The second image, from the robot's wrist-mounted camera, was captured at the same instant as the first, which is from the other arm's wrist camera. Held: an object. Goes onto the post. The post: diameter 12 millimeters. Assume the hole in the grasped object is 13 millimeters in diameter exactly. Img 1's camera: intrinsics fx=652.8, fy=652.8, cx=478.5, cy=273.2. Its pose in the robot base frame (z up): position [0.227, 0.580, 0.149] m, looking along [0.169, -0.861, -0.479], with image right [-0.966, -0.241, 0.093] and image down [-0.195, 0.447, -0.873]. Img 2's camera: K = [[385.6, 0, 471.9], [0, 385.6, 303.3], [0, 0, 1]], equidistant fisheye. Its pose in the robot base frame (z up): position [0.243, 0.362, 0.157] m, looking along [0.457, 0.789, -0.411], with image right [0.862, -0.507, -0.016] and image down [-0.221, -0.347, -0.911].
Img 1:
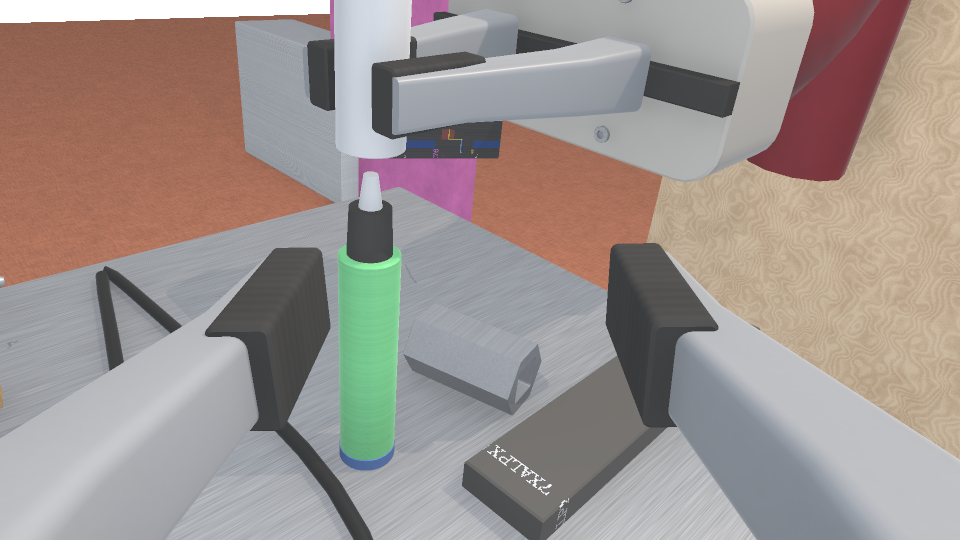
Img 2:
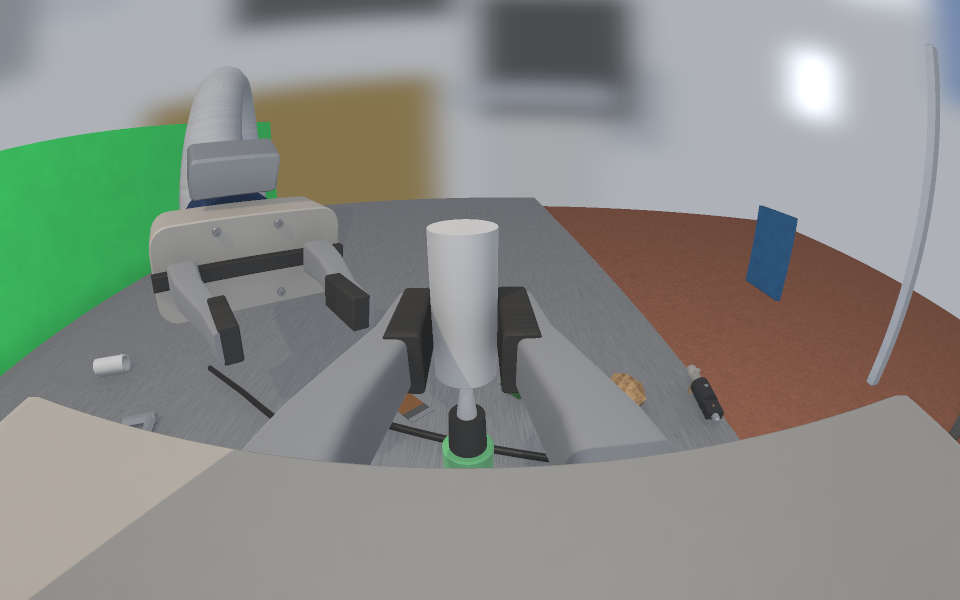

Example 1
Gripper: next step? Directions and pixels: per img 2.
It's lined up and straight, so push it straight on.
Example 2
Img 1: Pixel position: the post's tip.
(370, 174)
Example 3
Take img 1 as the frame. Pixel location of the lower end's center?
(371, 147)
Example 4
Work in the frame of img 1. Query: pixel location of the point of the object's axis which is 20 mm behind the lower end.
(372, 61)
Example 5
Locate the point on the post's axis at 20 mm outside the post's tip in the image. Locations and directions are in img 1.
(372, 91)
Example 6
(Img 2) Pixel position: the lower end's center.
(466, 371)
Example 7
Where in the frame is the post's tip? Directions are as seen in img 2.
(466, 390)
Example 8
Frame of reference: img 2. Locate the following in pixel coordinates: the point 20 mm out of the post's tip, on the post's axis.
(464, 328)
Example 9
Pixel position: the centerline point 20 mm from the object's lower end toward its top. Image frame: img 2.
(464, 304)
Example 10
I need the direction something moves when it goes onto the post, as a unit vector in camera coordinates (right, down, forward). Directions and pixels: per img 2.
[0.02, 0.91, 0.41]
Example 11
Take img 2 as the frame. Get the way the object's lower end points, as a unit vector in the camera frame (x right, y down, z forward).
[0.02, 0.91, 0.41]
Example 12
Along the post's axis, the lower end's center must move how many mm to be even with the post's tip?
7 mm
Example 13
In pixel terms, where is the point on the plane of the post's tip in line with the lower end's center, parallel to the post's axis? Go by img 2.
(466, 390)
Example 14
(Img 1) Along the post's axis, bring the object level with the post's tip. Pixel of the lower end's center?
(370, 173)
